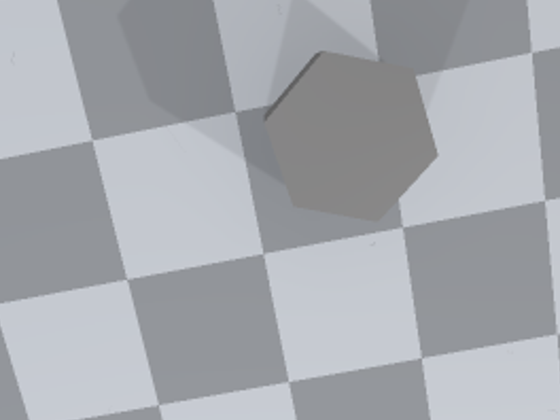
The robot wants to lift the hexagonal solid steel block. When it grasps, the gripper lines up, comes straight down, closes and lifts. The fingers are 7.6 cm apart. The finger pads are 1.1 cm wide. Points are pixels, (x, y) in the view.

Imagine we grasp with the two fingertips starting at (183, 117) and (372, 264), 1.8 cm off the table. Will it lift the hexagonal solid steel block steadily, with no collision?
No
